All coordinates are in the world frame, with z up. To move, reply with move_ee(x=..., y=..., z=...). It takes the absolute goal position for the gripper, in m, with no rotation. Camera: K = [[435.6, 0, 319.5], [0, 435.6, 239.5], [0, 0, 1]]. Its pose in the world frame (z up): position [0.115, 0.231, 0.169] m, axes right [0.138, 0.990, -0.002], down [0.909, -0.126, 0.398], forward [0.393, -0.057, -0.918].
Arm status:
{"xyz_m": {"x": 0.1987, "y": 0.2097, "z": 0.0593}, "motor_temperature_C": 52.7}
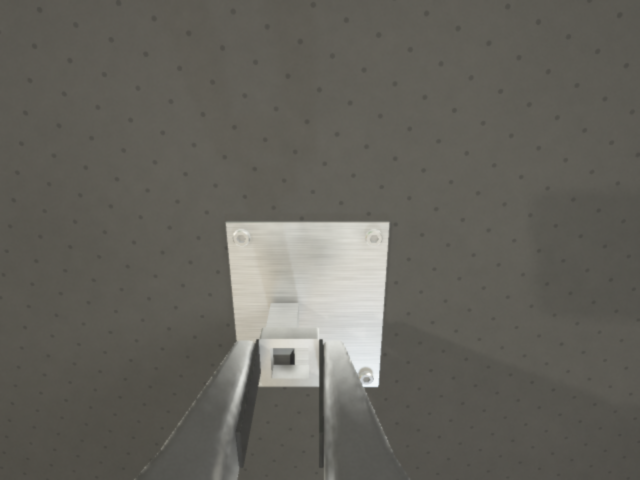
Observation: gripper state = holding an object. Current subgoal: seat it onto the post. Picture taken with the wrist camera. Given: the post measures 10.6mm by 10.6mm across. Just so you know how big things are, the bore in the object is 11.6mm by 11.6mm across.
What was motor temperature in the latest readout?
52.7 C
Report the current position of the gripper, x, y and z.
{"x": 0.1987, "y": 0.2097, "z": 0.0593}
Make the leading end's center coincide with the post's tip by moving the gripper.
move_ee(x=0.2044, y=0.2045, z=0.0581)
